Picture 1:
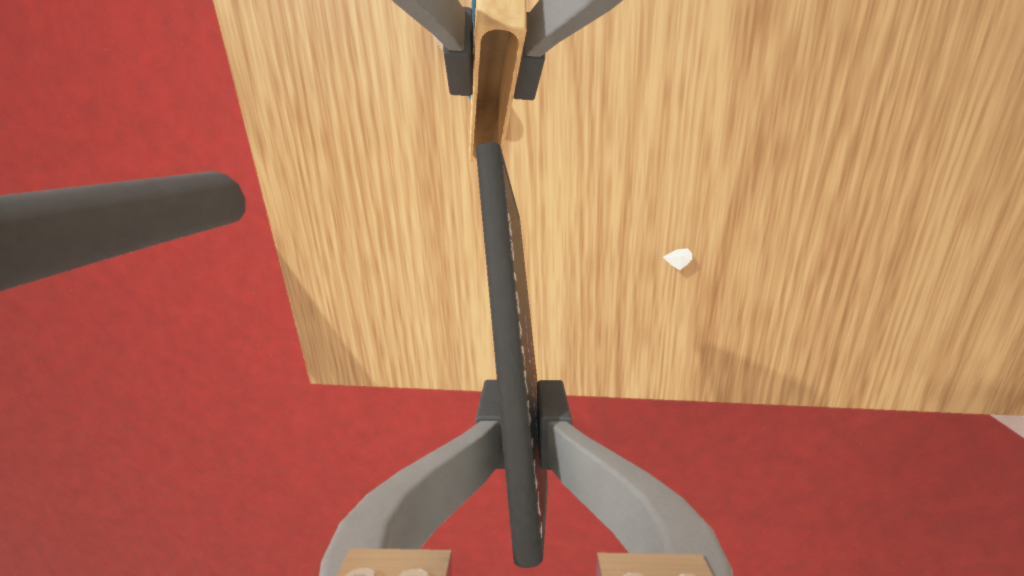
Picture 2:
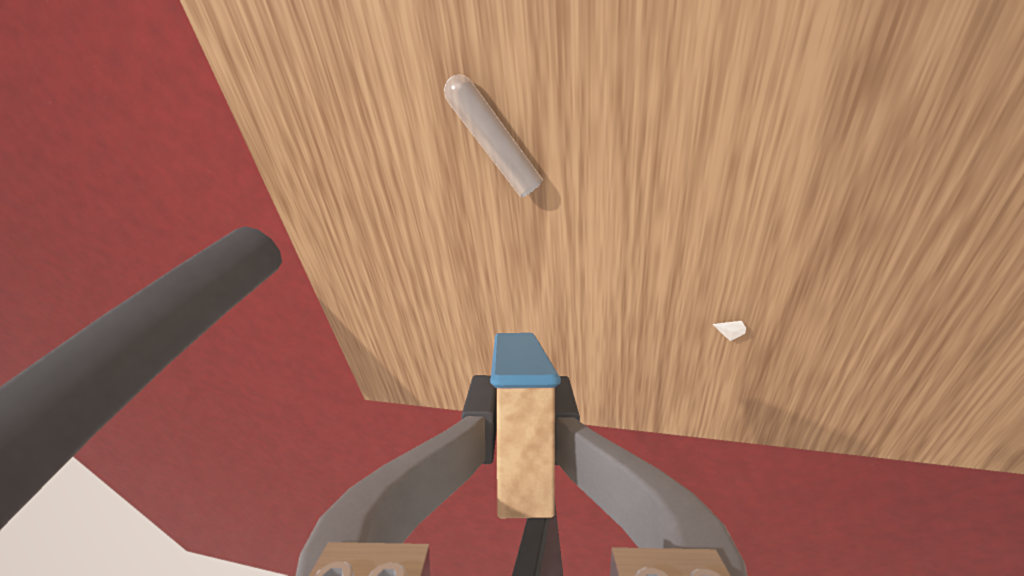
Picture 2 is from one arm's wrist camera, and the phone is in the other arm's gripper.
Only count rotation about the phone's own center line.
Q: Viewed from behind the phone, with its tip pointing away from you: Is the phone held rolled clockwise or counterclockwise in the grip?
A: counterclockwise

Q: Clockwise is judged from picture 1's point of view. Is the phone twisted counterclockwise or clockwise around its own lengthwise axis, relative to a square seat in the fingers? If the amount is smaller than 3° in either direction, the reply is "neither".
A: counterclockwise

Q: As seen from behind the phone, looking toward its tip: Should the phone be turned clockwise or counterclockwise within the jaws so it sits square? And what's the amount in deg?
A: 5° clockwise

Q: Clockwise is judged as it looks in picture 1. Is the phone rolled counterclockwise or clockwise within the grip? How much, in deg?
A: 5° counterclockwise

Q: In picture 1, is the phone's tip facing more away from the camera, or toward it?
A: away
